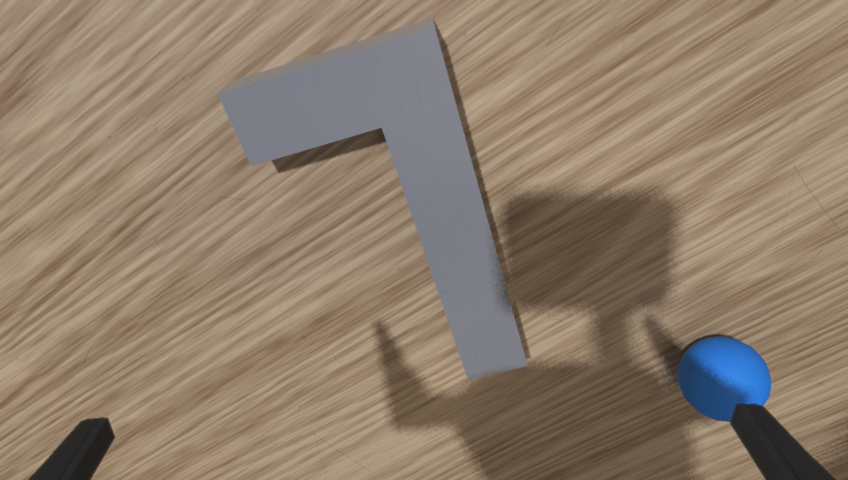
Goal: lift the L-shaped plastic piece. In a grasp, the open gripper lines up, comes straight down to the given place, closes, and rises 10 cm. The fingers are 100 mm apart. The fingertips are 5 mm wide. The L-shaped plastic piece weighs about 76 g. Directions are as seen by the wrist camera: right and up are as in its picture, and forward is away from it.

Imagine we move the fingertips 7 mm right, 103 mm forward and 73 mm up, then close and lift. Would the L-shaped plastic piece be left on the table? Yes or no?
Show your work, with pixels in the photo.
Open fingertips: [295, 112] and [590, 106]
Their height above the table: 8 mm
Way in: a finger hits the L-shaped plastic piece at [287, 127].
Answer: Yes
